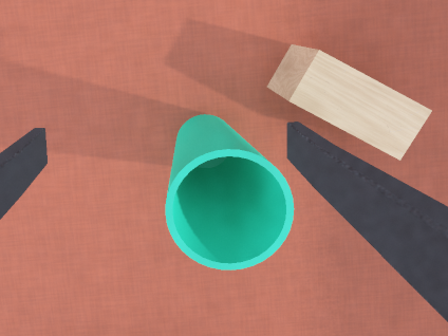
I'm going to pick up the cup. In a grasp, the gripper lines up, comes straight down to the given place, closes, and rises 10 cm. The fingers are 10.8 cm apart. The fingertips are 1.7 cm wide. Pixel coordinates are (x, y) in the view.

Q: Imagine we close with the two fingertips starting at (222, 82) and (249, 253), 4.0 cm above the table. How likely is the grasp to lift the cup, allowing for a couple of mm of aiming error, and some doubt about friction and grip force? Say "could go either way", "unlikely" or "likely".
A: likely
